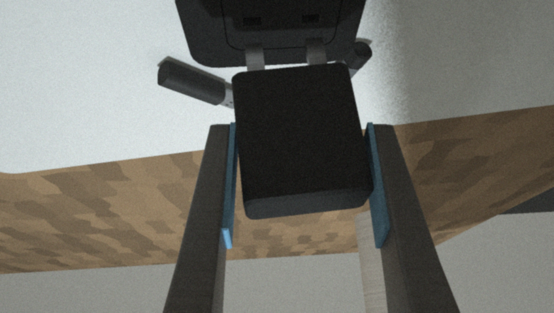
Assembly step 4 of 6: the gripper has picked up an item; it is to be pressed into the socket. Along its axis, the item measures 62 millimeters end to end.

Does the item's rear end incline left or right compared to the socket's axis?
Right
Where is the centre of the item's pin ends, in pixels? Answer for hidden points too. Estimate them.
[283, 43]
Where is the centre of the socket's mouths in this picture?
[281, 20]
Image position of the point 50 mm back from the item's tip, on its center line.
[302, 170]
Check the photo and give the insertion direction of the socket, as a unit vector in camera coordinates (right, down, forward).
[-0.07, -0.93, 0.37]
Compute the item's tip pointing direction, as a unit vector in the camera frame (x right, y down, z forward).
[-0.12, -0.92, 0.38]
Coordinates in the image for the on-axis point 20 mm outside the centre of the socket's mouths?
[285, 66]
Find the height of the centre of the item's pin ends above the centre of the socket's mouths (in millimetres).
9.8 mm
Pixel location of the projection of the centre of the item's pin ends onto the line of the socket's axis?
[283, 42]
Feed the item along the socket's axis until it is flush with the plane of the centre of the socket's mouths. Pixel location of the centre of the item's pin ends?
[281, 21]
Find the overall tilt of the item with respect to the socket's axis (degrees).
3°
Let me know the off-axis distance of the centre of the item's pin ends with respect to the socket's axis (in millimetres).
0.3 mm
